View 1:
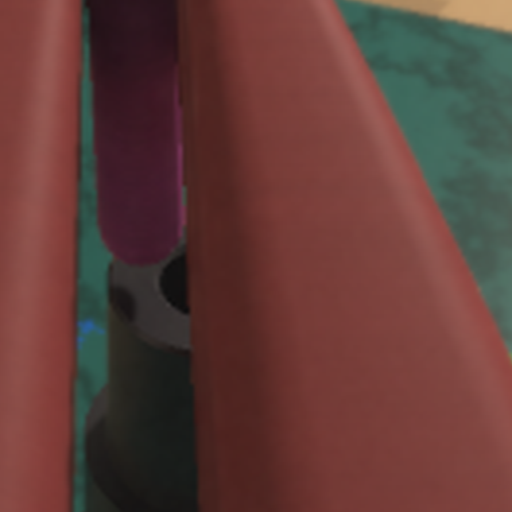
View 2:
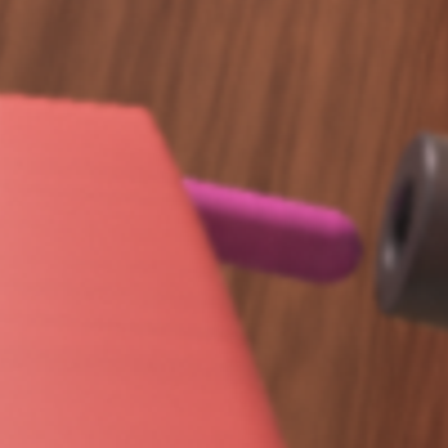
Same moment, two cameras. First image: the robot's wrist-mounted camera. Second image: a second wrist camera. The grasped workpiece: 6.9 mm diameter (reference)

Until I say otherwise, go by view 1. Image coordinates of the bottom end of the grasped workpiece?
(141,254)

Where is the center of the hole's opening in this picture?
(208,278)

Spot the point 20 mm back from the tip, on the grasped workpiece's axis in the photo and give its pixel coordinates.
(133,46)

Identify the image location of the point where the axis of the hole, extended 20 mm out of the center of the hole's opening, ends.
(214,71)

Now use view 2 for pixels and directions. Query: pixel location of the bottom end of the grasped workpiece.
(360,255)

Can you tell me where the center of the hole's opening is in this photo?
(399,222)

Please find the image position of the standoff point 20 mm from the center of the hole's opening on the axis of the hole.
(178,169)

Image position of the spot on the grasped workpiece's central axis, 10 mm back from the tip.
(253,232)

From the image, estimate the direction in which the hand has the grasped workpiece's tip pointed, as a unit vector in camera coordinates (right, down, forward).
[0.97, 0.19, -0.14]

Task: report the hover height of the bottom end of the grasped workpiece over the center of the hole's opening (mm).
1.9 mm

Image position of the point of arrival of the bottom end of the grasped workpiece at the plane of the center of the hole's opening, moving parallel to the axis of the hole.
(381,260)

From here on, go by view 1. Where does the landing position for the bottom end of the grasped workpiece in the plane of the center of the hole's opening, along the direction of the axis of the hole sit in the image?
(141,273)

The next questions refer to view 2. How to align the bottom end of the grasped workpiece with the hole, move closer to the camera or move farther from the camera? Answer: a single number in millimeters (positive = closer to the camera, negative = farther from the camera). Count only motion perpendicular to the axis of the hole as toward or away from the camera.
4.0

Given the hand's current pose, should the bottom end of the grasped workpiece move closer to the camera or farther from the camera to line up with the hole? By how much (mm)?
Closer, 4.0 mm
